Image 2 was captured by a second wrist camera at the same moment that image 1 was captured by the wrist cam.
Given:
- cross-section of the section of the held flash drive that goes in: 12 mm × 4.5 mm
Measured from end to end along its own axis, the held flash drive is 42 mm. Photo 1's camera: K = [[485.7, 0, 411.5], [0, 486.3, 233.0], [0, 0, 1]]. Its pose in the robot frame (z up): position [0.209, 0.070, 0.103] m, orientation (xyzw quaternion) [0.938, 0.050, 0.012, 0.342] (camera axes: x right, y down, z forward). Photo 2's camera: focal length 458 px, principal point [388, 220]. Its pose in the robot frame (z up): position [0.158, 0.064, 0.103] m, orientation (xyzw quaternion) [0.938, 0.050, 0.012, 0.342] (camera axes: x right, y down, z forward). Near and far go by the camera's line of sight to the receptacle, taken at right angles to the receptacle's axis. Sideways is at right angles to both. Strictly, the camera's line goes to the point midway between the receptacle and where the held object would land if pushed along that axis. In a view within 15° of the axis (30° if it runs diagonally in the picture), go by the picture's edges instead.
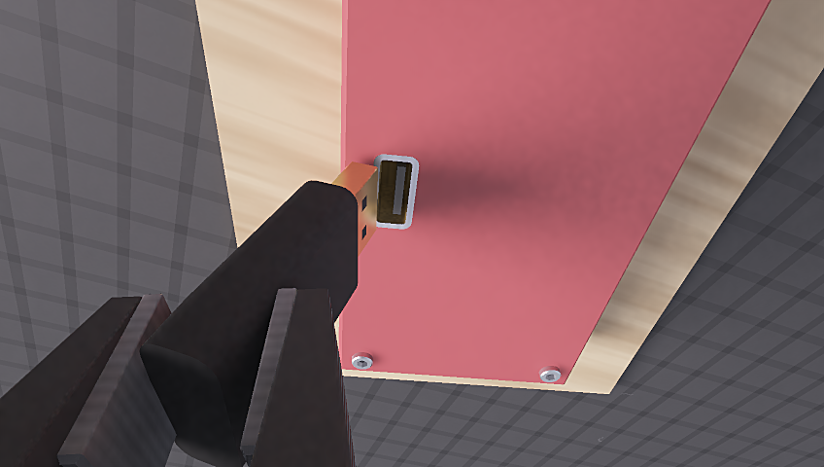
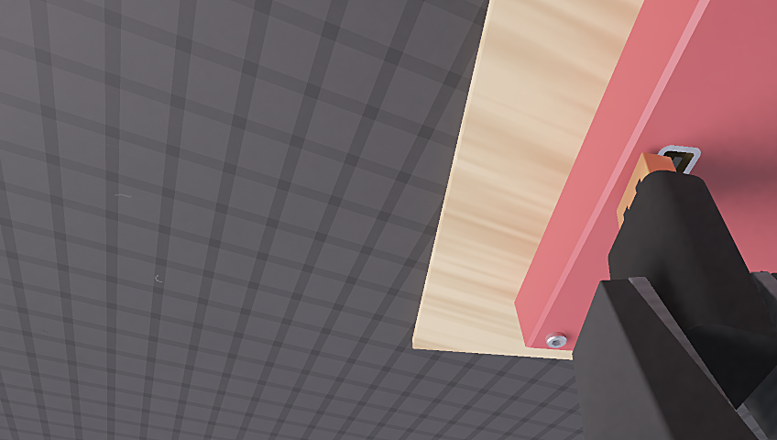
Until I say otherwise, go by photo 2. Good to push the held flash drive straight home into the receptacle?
No. Tilt the held flash drive's rear end 8.5° right and 15.6° to the far side, pivoting on its tip. Twist it 2.8° clockwise, as seen from its rear end. Shift the held flash drive 2.7 mm right and 3.7 mm to the far side. Then push it straight in.
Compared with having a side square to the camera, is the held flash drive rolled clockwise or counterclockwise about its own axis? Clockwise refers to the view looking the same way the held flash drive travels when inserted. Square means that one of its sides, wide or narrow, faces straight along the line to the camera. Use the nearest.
clockwise
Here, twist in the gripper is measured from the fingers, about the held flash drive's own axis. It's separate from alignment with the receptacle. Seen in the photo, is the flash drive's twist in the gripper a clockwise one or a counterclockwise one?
It's a clockwise twist.
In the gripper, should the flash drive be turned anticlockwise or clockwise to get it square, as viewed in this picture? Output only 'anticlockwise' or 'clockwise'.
anticlockwise
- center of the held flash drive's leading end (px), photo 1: [364, 196]
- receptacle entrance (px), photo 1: [393, 193]
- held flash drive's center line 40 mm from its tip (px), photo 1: [207, 397]
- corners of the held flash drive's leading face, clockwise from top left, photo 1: [351, 160], [378, 166], [376, 230], [351, 224]
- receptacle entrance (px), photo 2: [662, 182]
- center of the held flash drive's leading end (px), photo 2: [642, 185]
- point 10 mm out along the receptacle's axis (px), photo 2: [690, 219]
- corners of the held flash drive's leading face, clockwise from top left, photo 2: [641, 151], [671, 156], [642, 216], [615, 211]
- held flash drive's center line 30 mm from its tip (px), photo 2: [675, 307]
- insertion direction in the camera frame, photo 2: [0.01, -0.64, 0.77]
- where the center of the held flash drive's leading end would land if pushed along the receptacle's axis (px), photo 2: [637, 178]
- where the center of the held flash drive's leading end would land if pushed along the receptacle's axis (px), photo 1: [365, 189]
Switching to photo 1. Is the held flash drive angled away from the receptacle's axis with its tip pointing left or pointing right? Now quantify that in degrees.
right, 17.5°
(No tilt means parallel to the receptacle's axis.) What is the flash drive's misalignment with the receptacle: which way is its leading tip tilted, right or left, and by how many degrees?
Right, 17.5 degrees
